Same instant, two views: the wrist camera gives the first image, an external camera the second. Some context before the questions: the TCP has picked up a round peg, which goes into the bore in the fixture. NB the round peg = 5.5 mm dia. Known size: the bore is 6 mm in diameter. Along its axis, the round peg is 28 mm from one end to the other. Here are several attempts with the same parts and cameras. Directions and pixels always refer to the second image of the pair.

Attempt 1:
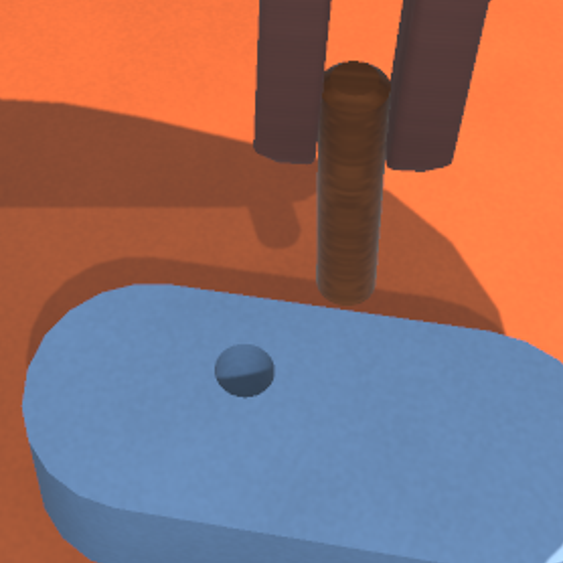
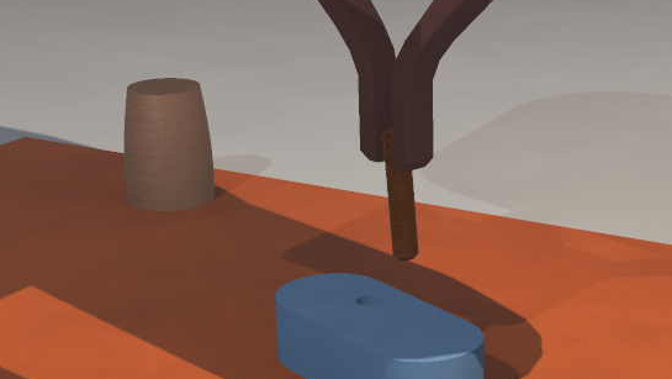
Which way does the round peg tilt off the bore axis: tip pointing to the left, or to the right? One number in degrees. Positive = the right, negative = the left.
+3.3
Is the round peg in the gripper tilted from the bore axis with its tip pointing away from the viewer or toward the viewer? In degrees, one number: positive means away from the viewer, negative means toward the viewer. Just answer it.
-1.7
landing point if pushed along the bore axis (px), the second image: (407, 308)
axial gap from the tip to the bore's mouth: 1.14 cm

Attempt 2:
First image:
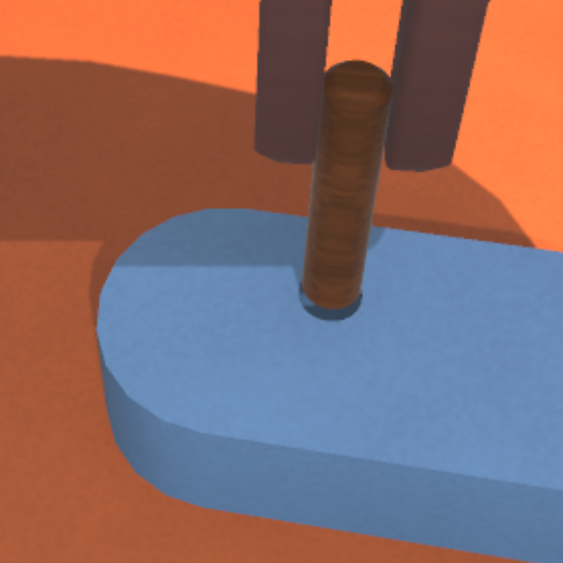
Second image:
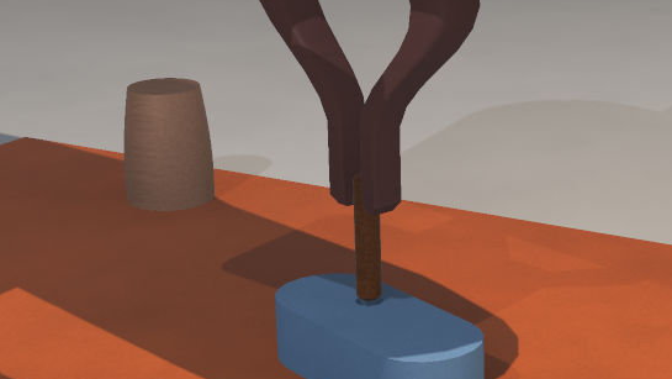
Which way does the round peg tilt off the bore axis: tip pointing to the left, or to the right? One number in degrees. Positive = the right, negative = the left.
0.0
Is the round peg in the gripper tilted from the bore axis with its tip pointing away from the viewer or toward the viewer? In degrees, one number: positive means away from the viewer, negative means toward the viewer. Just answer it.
0.0
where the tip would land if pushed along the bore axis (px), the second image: (369, 300)
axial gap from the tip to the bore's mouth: 0.07 cm

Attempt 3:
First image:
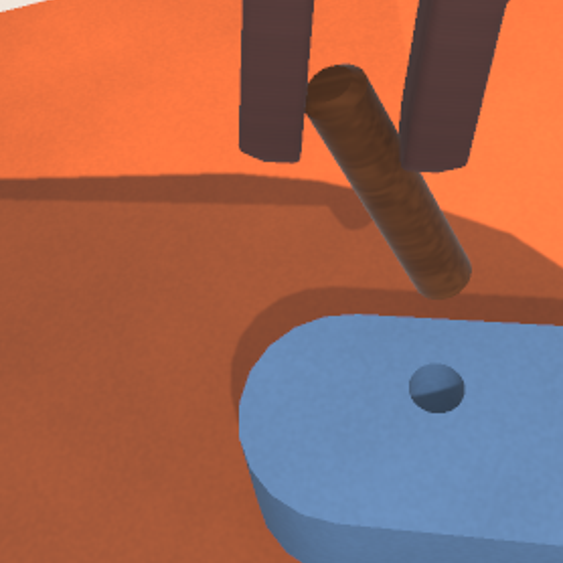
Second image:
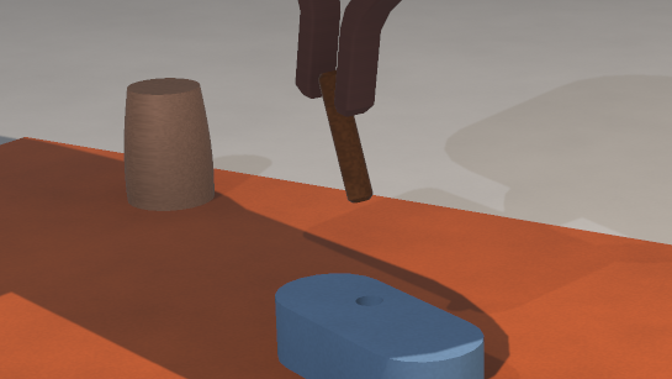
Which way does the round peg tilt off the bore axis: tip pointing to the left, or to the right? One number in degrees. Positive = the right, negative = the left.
+12.0
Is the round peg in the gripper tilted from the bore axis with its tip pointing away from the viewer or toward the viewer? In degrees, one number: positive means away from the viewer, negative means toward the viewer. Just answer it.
-13.1
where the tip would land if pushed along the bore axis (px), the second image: (364, 304)
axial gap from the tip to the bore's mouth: 2.33 cm
